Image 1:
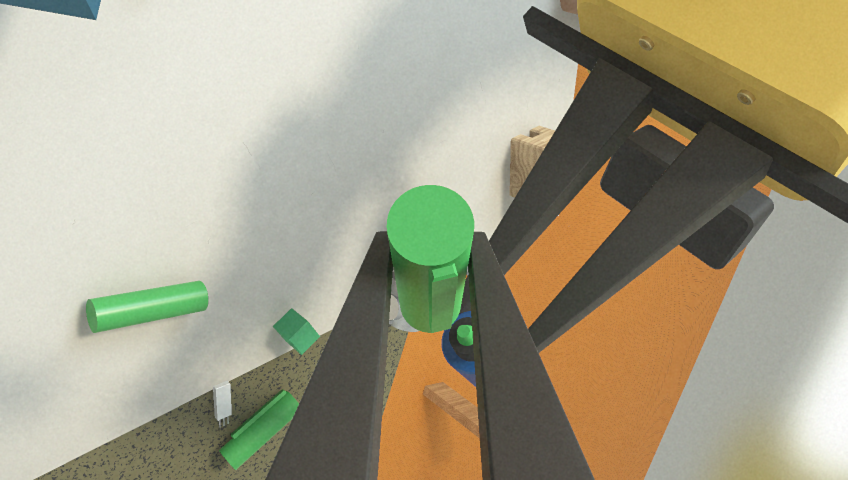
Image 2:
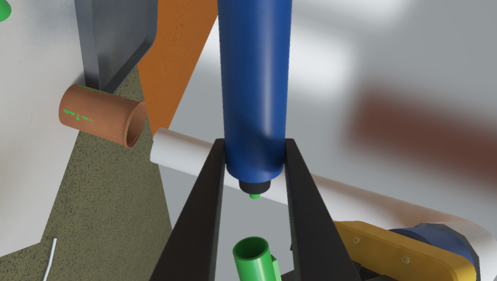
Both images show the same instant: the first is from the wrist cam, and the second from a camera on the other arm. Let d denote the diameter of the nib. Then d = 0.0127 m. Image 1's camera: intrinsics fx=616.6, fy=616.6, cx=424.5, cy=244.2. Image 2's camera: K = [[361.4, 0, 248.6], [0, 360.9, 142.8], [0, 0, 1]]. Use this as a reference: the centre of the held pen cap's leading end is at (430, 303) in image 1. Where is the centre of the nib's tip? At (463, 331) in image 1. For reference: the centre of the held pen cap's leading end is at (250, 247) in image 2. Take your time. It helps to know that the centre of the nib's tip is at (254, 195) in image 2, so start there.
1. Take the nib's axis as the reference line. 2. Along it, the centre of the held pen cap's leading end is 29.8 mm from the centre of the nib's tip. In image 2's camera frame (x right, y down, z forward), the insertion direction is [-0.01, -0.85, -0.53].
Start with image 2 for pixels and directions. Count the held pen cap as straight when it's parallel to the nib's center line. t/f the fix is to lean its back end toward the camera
false
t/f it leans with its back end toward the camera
true
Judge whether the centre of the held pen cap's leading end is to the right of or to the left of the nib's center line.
Left
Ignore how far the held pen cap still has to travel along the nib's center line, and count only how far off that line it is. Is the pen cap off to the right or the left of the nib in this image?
The left
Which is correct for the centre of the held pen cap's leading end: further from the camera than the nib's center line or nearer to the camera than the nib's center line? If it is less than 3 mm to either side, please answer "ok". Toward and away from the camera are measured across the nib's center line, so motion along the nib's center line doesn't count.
ok
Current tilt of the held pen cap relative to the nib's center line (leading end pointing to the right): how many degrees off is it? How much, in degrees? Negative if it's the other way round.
-11
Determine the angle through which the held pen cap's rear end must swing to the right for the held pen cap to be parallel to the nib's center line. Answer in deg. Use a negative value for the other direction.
-11
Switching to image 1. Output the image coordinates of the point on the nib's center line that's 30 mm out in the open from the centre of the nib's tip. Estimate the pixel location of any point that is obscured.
(439, 302)
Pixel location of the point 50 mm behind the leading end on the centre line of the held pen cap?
(430, 226)
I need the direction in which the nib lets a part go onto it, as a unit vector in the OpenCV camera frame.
[0.26, 0.36, 0.90]
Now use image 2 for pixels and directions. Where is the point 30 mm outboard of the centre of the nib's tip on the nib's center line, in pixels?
(254, 251)
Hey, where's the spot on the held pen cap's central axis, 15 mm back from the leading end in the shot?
(256, 275)
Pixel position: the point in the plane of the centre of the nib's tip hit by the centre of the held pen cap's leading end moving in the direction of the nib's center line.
(249, 193)
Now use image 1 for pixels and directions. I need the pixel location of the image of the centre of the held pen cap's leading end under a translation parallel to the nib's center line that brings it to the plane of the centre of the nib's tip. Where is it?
(455, 331)
